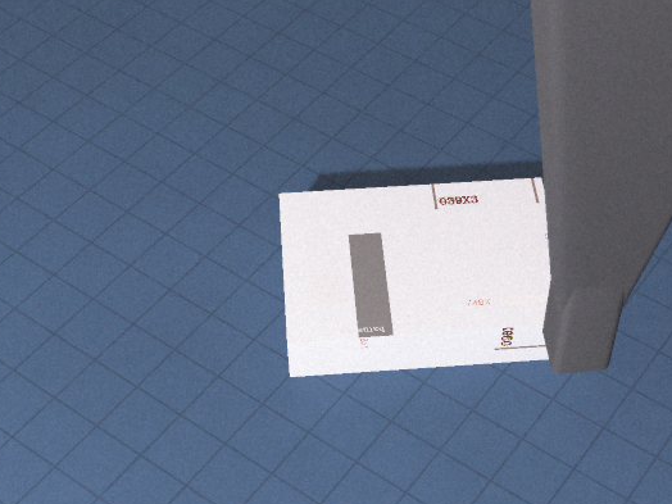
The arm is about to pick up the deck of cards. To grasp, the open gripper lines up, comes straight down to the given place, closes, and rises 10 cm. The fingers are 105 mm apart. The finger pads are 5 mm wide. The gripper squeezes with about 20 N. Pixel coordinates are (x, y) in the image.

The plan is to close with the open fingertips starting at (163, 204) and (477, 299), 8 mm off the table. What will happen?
A finger hits the deck of cards on the way in.
